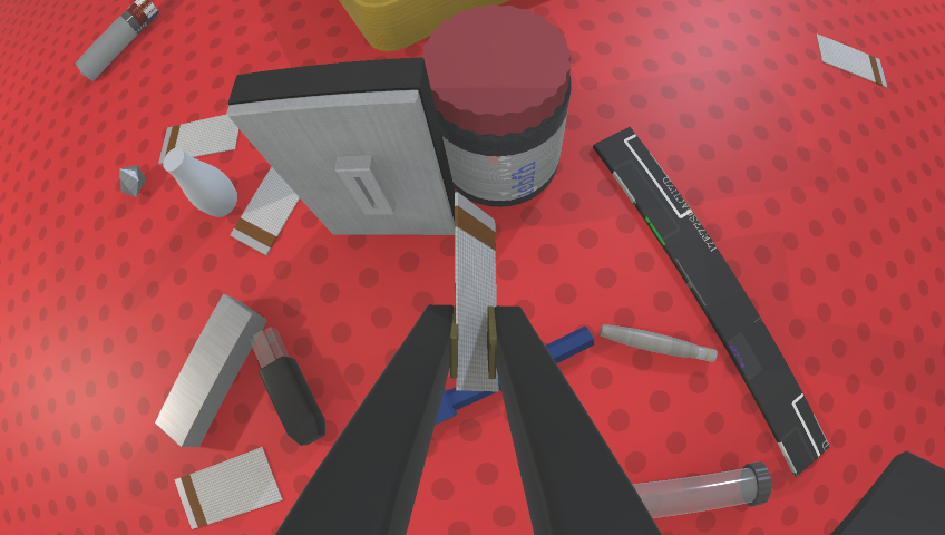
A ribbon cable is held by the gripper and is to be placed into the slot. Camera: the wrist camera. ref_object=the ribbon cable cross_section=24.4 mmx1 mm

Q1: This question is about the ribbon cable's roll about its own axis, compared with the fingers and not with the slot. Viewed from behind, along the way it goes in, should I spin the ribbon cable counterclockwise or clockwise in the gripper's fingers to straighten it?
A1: clockwise
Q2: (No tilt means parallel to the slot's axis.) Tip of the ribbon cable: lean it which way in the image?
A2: Right
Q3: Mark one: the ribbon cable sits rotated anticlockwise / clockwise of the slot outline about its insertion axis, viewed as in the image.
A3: anticlockwise
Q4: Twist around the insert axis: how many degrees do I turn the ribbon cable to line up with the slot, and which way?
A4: 23°, clockwise
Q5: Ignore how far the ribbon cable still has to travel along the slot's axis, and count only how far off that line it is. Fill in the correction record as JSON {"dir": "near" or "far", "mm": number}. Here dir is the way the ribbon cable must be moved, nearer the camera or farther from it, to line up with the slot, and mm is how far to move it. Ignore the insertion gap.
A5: {"dir": "far", "mm": 18.3}
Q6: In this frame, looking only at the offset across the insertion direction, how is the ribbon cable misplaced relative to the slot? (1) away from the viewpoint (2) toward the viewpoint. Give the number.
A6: 2
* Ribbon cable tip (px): (476, 207)
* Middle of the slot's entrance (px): (366, 194)
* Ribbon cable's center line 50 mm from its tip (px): (478, 380)
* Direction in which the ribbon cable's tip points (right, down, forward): [-0.01, -0.96, 0.27]
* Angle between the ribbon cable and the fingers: 60 degrees
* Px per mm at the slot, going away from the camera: 1.3
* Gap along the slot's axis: 9.3 mm
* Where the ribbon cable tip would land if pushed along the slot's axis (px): (477, 179)
